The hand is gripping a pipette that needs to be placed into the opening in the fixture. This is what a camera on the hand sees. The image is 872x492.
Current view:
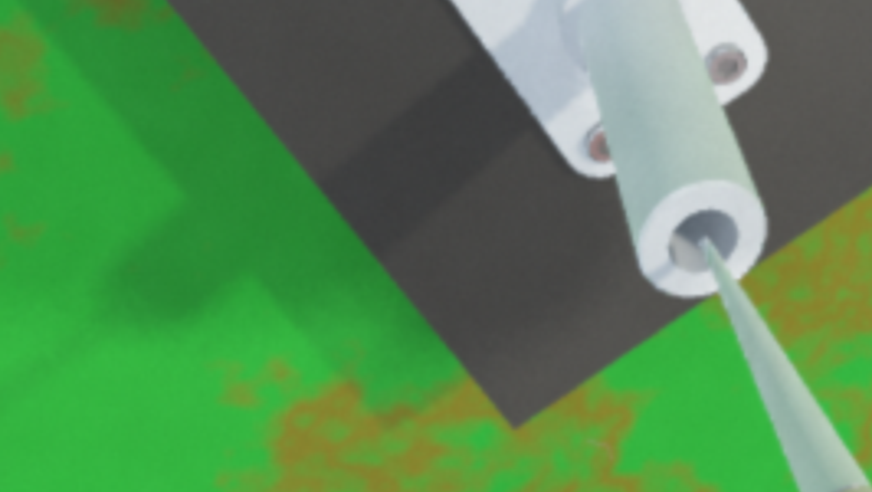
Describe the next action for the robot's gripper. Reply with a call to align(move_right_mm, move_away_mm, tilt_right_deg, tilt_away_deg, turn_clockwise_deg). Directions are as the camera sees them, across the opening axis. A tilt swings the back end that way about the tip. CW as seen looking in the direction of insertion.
align(-0.1, 0.0, -5, 8, 0)
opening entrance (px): [703, 241]
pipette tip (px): [704, 242]
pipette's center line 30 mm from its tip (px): [794, 413]
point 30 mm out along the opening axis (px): [779, 468]
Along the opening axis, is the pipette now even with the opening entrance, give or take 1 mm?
yes
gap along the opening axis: 0.2 mm
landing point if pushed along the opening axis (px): [704, 240]
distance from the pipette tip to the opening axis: 0.1 mm
